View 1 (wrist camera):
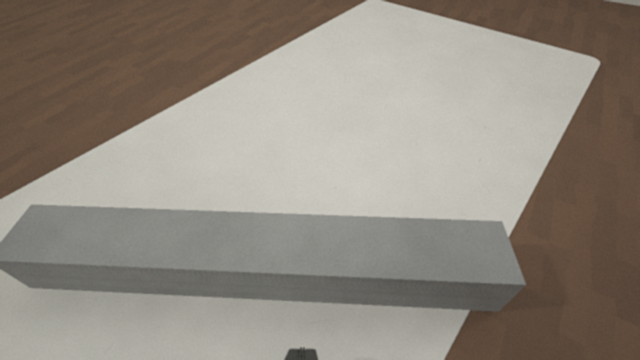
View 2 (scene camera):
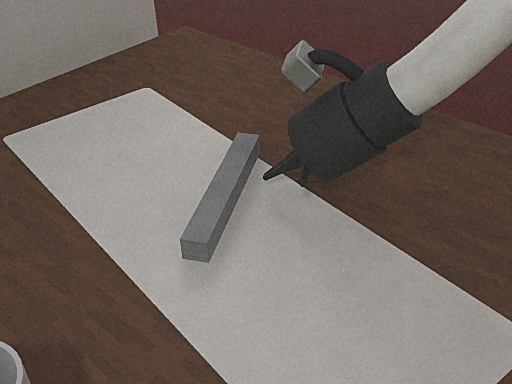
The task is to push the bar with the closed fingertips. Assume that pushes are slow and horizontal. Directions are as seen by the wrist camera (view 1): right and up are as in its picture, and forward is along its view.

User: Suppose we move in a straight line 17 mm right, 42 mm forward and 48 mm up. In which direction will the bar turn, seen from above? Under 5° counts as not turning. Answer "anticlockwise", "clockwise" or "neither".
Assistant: anticlockwise
